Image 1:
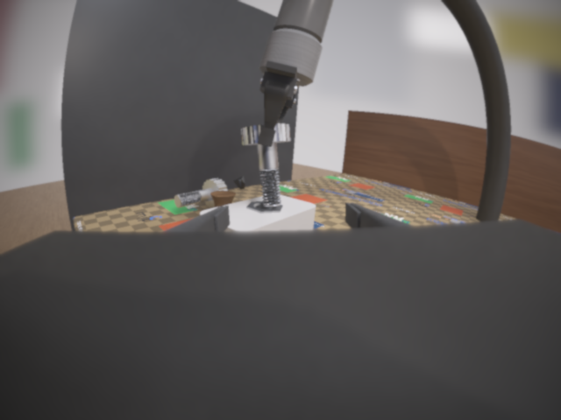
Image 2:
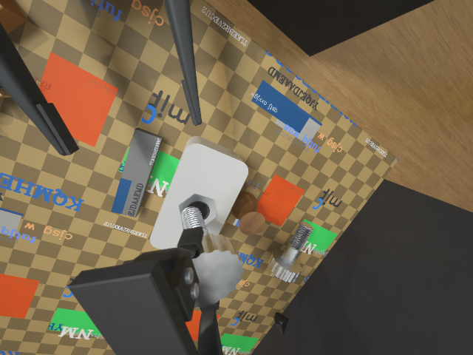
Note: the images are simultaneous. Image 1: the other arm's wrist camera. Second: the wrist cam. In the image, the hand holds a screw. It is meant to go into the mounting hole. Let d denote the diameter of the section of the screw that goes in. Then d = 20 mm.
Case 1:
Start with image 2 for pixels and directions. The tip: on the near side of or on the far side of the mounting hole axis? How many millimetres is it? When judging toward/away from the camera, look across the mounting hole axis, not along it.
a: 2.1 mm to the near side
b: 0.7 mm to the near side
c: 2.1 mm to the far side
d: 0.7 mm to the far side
c
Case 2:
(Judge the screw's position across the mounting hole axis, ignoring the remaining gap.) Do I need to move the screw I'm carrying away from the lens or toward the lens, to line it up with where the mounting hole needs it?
I need to move it toward the lens.
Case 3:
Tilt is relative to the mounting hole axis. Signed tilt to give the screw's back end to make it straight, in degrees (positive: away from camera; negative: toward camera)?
-2°
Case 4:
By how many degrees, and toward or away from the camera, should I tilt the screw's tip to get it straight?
2 degrees, away from the camera.
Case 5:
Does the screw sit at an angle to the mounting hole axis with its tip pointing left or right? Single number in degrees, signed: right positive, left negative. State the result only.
-10
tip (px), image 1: (272, 204)
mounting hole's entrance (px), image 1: (265, 205)
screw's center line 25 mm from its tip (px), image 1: (270, 180)
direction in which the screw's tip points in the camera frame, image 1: [0.08, 0.97, 0.22]
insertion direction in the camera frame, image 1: [-0.07, 0.95, 0.30]
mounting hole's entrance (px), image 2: (197, 211)
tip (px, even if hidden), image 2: (190, 214)
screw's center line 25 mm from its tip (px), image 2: (195, 229)
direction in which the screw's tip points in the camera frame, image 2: [-0.38, -0.36, 0.85]
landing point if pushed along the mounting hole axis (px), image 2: (190, 213)
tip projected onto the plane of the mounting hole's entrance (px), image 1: (272, 206)
